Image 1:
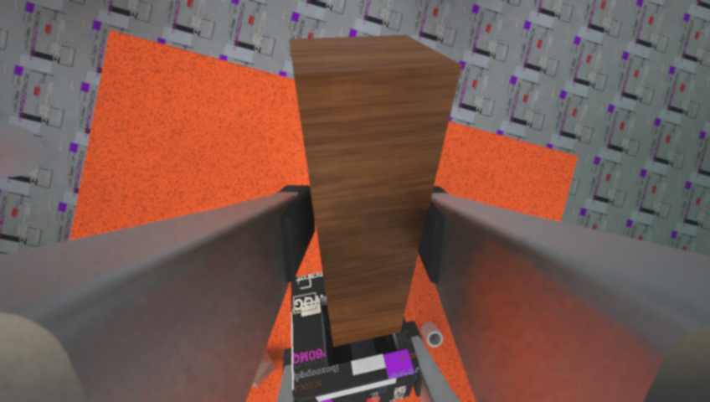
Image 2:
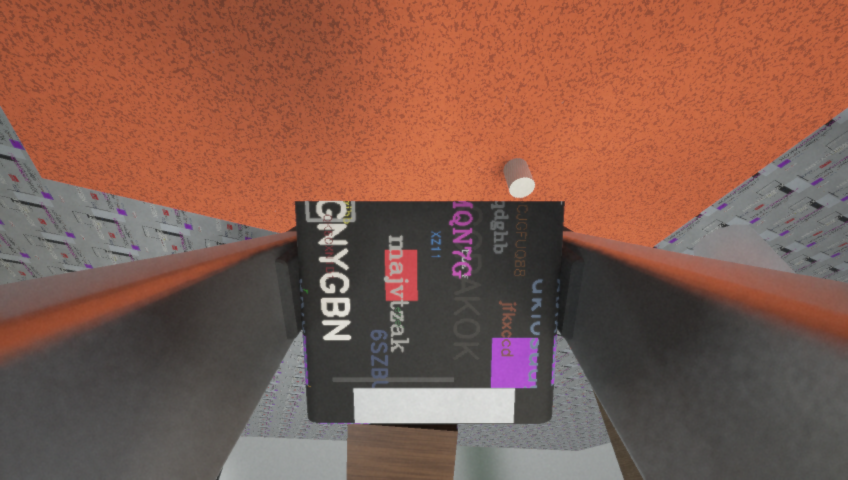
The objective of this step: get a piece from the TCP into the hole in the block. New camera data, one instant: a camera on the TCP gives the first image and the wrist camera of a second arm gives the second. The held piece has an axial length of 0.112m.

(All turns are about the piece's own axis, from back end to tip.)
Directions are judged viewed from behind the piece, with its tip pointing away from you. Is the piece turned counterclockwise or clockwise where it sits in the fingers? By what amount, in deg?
counterclockwise, 13°

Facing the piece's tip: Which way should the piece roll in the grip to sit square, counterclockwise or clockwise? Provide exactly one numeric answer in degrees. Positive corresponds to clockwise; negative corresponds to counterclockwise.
-13
